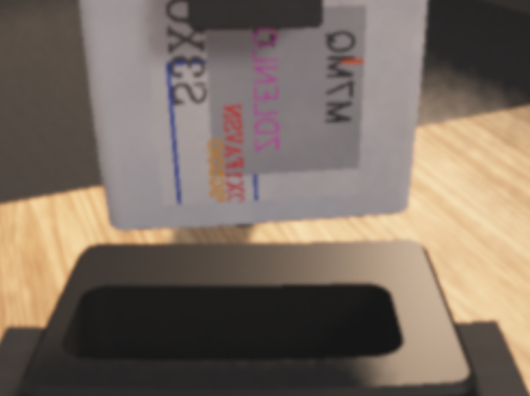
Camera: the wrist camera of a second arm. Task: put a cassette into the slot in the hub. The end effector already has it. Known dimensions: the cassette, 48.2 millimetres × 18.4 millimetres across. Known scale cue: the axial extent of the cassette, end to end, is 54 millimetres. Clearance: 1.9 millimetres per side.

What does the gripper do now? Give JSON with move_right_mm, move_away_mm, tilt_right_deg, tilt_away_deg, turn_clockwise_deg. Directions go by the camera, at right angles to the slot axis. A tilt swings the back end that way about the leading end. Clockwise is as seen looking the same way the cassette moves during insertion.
{"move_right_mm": -4.7, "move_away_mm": -14.6, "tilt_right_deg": 0, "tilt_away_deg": 11, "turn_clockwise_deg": 5}
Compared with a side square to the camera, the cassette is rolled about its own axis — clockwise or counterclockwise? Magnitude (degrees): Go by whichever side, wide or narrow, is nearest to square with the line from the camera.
counterclockwise, 4 deg
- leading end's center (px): (257, 192)
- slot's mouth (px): (232, 320)
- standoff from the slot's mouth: 15.4 mm
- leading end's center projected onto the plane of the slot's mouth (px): (259, 274)
